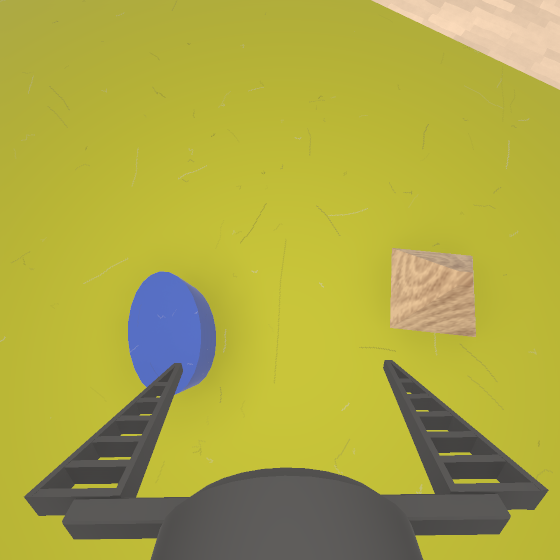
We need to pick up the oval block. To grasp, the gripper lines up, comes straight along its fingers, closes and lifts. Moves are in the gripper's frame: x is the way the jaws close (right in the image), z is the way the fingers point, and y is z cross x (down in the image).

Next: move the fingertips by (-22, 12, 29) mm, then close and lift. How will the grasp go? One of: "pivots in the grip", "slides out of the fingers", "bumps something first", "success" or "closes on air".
bumps something first

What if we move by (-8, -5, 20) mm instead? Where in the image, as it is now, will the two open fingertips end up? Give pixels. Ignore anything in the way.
(176, 330) and (355, 328)

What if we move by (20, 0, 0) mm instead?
(225, 366) and (427, 363)

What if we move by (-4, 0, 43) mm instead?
(196, 314) and (352, 311)
